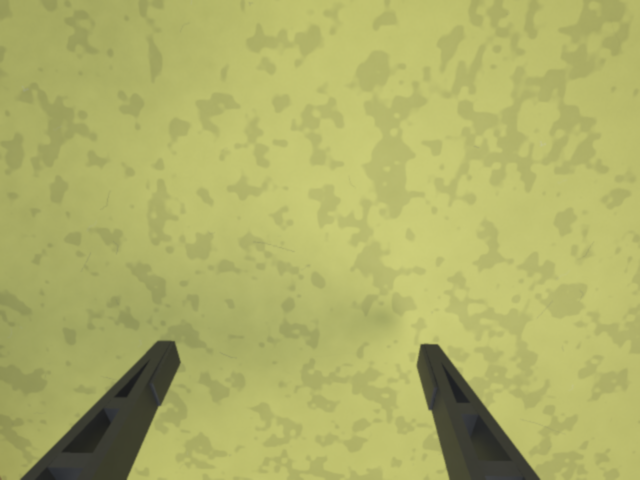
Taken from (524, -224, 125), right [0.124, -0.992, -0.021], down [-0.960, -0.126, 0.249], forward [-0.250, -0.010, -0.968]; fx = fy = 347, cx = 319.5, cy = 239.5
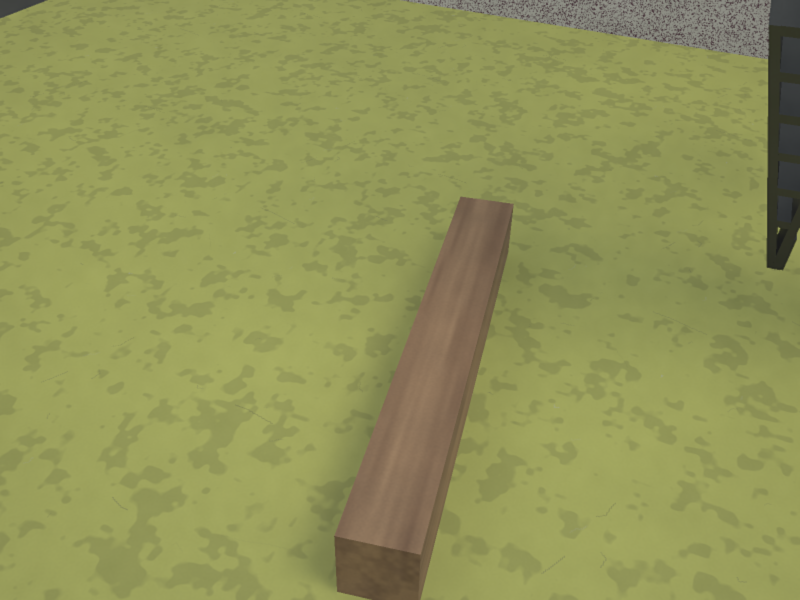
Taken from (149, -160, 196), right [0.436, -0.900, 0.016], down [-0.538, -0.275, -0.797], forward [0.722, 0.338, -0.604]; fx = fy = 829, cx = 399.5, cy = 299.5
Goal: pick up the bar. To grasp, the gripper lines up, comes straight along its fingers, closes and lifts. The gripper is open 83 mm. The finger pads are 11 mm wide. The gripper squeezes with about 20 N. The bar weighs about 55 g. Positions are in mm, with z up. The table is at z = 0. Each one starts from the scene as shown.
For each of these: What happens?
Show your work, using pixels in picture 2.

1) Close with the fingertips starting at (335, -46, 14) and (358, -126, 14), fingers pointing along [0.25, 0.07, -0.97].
Open fingertips: (327, 339) and (574, 369)
Their height above the table: 14 mm
Way in: clear.
The fingers overlap it by 11 mm from their tips.
Width at the pads: 22 mm
Once gripped, the pads press on it head-on.
Weight: about 55 g
Center of mass: (443, 357)
The pads can hold that.
Answer: It's held firmly, and lifts cleanly.

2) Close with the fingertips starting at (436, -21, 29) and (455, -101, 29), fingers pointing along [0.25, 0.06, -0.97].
Open fingertips: (391, 159) and (588, 182)
Their height above the table: 29 mm
Way in: clear.
Between the pads: nothing. They close 16 mm to the side of it.
Answer: The fingers miss it, and close on air.

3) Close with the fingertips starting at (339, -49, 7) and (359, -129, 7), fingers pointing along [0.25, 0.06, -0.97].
Open fingertips: (339, 350) and (580, 388)
Their height above the table: 7 mm
Way in: clear.
The fingers overlap it by 19 mm from their tips.
Width at the pads: 21 mm
Once gripped, the pads press on it head-on.
Weight: about 55 g
Center of mass: (443, 357)
The pads can hold that.
Answer: It's held firmly, and lifts cleanly.

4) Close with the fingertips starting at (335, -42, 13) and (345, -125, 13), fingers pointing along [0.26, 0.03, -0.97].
Open fingertips: (317, 339) and (557, 396)
Their height above the table: 13 mm
Way in: clear.
The fingers overlap it by 13 mm from their tips.
Width at the pads: 22 mm
Once gripped, the pads press on it head-on.
Weight: about 55 g
Center of mass: (443, 357)
The pads can hold that.
Answer: It's held firmly, and lifts cleanly.

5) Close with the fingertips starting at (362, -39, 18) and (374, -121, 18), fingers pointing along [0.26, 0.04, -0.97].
Open fingertips: (347, 282) and (576, 328)
Their height above the table: 18 mm
Way in: clear.
The fingers overlap it by 7 mm from their tips.
Width at the pads: 22 mm
Once gripped, the pads press on it head-on.
Weight: about 55 g
Center of mass: (443, 357)
The pads can hold that.
Answer: It's held firmly, and lifts cleanly.
